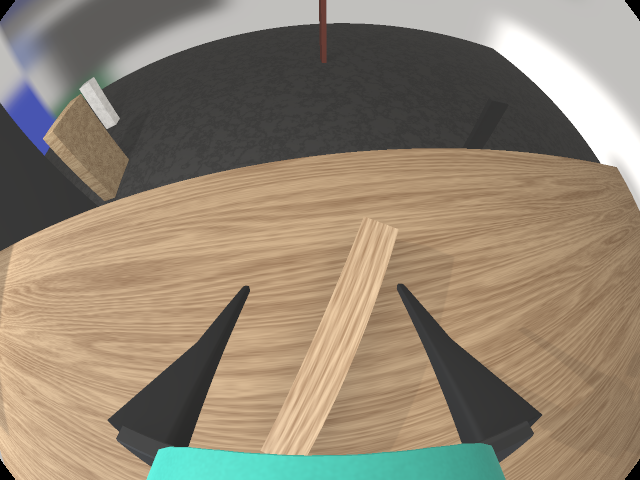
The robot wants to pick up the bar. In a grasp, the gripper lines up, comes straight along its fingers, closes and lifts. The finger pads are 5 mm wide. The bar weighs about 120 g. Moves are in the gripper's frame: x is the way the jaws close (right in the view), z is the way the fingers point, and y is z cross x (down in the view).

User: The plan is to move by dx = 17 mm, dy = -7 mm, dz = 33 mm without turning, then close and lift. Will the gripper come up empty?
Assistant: Yes.

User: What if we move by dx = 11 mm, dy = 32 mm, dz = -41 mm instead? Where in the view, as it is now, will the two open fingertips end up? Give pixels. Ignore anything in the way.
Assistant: [263, 383] and [426, 375]

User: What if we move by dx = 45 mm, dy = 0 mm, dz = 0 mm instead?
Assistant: [328, 288] and [462, 281]

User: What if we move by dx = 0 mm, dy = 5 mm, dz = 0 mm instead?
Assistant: [251, 295] and [395, 293]

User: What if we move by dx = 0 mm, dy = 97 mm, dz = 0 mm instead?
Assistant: [272, 388] and [377, 387]
